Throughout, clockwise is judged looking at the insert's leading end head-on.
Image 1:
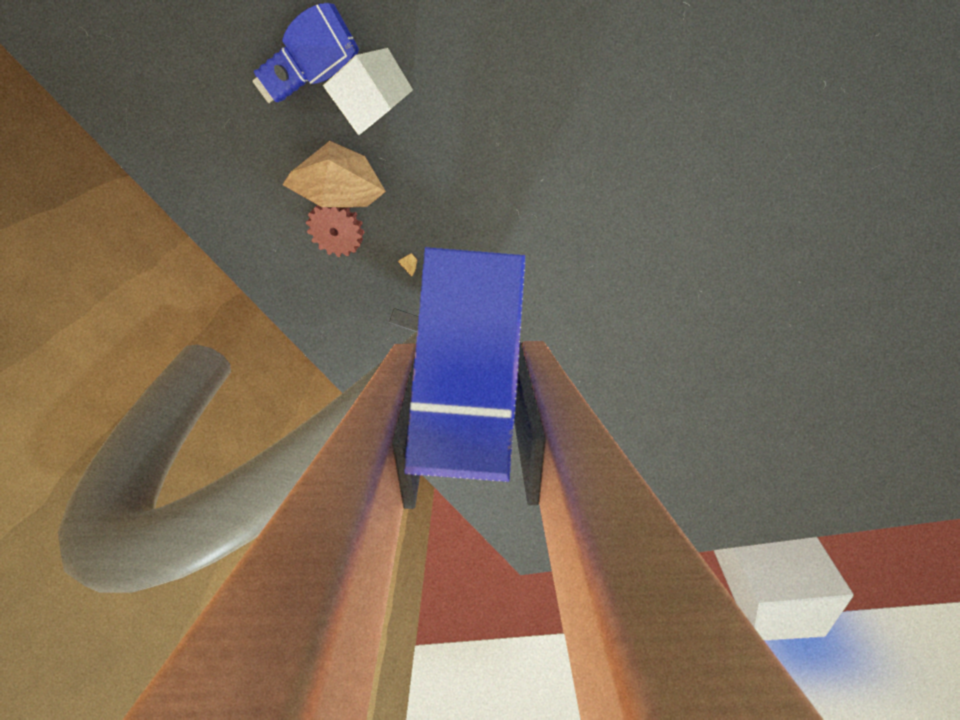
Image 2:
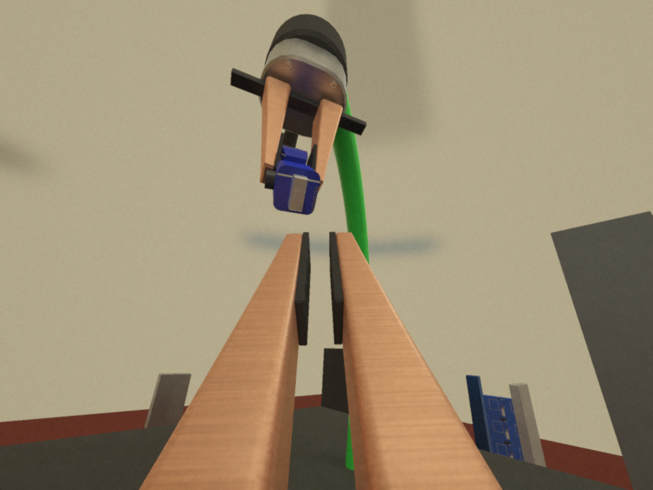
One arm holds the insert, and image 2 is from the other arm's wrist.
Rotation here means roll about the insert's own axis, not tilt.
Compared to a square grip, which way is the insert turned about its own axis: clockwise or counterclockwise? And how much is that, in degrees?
6 degrees counterclockwise

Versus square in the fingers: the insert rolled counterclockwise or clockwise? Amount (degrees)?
6 degrees counterclockwise
